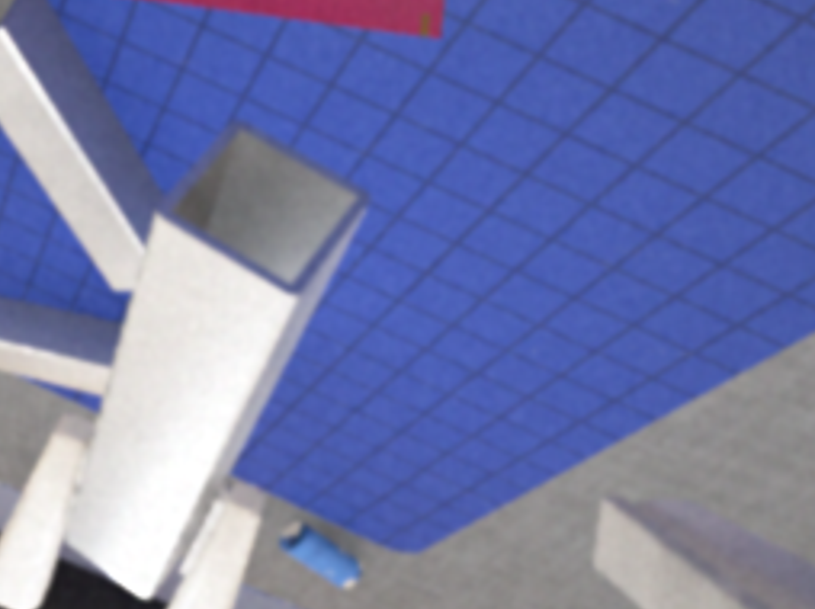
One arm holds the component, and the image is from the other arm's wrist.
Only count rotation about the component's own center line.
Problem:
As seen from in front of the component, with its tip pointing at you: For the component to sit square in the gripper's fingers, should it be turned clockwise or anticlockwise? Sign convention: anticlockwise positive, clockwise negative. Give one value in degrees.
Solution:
+13
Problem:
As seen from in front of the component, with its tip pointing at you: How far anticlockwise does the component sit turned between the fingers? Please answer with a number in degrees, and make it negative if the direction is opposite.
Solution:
-13
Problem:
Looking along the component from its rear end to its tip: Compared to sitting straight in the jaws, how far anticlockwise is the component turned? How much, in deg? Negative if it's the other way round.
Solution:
+13
